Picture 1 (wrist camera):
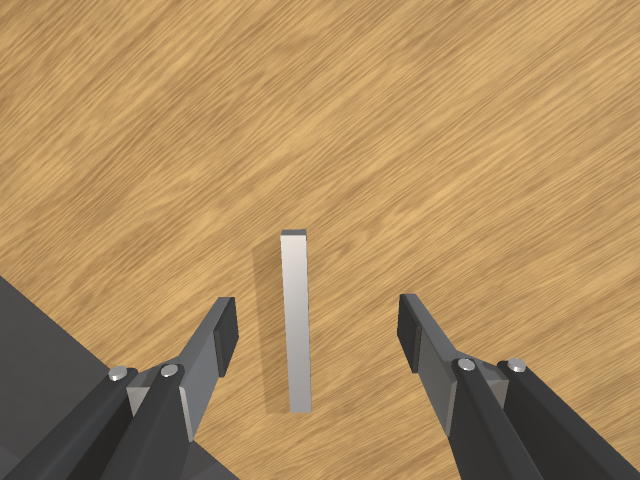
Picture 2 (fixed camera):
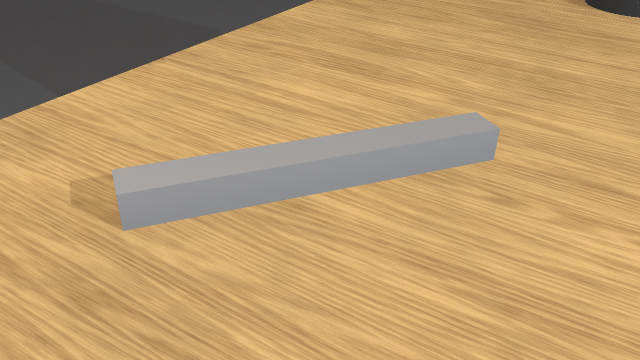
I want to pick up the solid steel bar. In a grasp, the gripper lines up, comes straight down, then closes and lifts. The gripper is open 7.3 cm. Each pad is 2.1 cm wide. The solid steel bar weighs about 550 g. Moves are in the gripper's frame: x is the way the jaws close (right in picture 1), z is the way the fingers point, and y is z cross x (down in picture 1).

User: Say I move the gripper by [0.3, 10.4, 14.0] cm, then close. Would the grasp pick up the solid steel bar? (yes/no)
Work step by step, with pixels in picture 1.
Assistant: Open fingertips: [283, 333] and [359, 332]
Their height above the table: 0.6 cm
Way in: clear.
The fingers overlap it by 1.2 cm from their tips.
Width at the pads: 2.0 cm
Once gripped, the pads press on it head-on.
Weight: about 550 g
Center of mass: [297, 327], 0.9 cm horizontally from the middle of where it's gripped
The pads can hold that.
Answer: yes

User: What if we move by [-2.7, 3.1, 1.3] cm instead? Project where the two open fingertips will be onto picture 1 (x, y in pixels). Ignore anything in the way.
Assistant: [197, 356] and [337, 354]

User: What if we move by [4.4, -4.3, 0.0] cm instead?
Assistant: [333, 223] and [509, 220]

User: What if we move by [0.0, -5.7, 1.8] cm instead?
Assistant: [234, 185] and [396, 183]

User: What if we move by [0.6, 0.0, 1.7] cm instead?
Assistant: [256, 298] and [400, 296]
